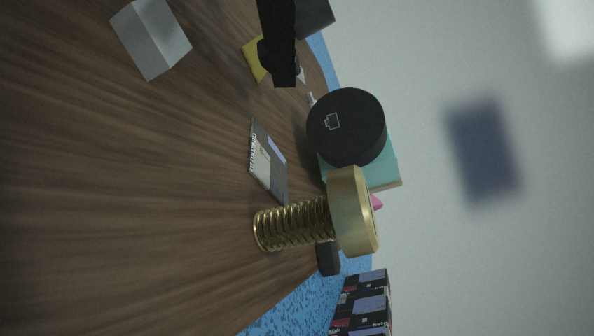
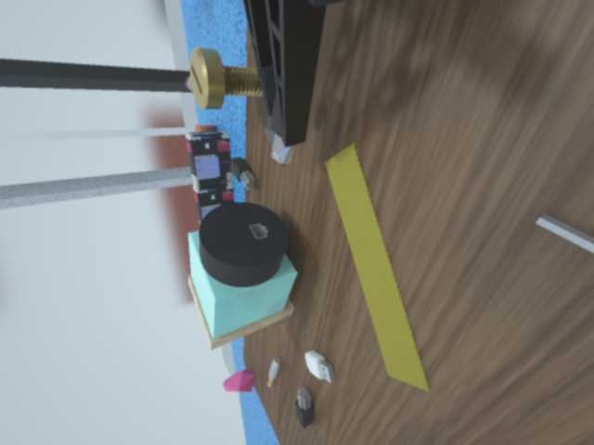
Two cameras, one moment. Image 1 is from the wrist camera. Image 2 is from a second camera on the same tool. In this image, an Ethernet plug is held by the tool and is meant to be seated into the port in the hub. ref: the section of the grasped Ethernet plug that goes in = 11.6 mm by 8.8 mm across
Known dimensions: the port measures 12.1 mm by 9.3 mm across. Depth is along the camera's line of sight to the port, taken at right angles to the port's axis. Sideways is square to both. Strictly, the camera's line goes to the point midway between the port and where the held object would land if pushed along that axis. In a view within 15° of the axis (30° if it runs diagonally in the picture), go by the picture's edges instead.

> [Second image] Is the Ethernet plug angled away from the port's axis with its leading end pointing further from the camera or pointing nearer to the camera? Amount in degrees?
Nearer, 11°
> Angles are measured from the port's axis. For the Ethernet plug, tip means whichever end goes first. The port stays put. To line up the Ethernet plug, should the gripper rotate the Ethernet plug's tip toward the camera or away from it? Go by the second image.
Rotate the tip 11° away from the camera.
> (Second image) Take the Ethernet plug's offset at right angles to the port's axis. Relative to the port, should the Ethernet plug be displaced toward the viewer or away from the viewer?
Toward the viewer
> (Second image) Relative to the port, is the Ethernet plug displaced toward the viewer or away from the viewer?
Away from the viewer
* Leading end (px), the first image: [299, 78]
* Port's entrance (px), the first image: [332, 121]
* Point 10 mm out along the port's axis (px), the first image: [329, 114]
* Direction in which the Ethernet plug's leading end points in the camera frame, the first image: [0.41, 0.15, 0.90]
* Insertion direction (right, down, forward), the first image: [0.35, 0.34, 0.87]
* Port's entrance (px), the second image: [258, 231]
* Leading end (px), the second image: [280, 160]
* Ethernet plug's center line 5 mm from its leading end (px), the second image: [282, 151]
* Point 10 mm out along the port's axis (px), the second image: [260, 221]
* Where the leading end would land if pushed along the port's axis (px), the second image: [265, 229]
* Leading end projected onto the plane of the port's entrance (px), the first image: [325, 123]
